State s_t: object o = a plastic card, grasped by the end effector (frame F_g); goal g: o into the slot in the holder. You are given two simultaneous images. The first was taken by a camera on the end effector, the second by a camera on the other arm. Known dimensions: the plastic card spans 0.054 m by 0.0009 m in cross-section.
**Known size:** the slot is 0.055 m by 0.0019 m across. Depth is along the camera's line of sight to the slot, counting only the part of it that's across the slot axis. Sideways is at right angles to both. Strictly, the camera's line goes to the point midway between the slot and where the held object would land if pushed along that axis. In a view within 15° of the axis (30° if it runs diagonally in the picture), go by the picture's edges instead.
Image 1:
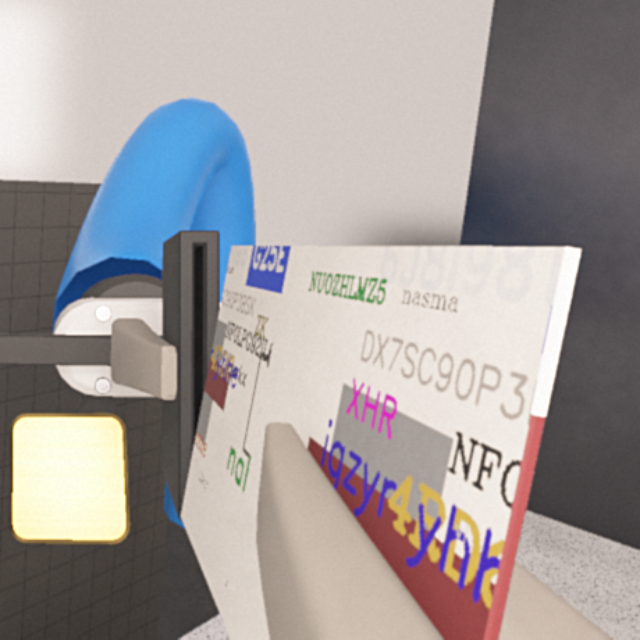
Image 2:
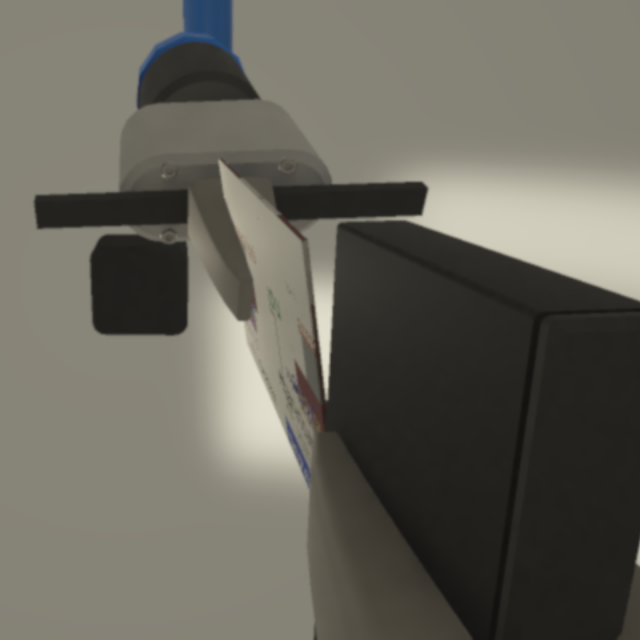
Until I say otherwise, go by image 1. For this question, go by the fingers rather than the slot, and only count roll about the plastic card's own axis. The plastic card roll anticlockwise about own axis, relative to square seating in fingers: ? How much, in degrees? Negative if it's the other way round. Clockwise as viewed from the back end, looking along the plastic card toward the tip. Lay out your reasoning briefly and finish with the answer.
Across its tip, its midline runs from (184, 509) to (232, 253)
Square in the fingers, that would run from (205, 512) to (210, 251)
So it's rolled about 9° clockwise
Answer: -9

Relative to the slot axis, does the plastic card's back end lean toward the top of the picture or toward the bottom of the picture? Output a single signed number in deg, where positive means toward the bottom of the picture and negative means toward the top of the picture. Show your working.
Tip at (208, 382)
50 mm back along its center line: (296, 470)
If it were straight, that would be at (277, 443)
The difference has a component of 26.7 px toward the bottom of the picture
At about 8.47 px/mm, that's 26.7 / 8.47 = 3.2 mm
Its back end leans asin(3.2 / 50) = 4° that way, so its tip points toward the top of the picture
Answer: 4

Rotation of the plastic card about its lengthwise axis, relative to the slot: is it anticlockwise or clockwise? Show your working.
Across its tip, its midline runs from (184, 509) to (232, 253)
Matched to the slot, that would run from (206, 512) to (209, 251)
So it's rolled about 10° clockwise
Answer: clockwise

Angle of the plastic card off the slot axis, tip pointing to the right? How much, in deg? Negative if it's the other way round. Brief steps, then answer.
Tip at (208, 382)
50 mm back along its center line: (296, 470)
If it were straight, that would be at (277, 443)
The difference has a component of 18.3 px to the right
At about 8.73 px/mm, that's 18.3 / 8.73 = 2.1 mm
Its back end leans asin(2.1 / 50) = 2° that way, so its tip points to the left
Answer: -2
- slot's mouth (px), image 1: (199, 374)
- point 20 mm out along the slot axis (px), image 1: (216, 389)
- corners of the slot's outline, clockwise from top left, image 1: (194, 247), (203, 247), (203, 503), (194, 503)
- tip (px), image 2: (325, 414)
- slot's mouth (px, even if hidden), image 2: (355, 454)
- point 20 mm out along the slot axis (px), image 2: (307, 390)
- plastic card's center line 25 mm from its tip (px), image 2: (285, 345)
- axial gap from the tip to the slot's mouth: 11.4 mm
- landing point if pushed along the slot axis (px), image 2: (355, 455)
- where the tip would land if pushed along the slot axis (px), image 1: (199, 374)

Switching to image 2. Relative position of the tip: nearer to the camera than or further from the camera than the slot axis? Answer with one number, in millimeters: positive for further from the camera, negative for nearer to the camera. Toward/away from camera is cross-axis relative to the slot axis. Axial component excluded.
0.0

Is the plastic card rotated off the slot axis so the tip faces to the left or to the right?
left

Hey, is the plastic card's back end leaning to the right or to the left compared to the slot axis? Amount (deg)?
right, 4°

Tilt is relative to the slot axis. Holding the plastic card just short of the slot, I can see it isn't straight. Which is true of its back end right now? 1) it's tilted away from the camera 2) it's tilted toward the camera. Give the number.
2

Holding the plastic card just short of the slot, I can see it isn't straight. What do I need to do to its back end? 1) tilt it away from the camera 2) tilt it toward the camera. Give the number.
1
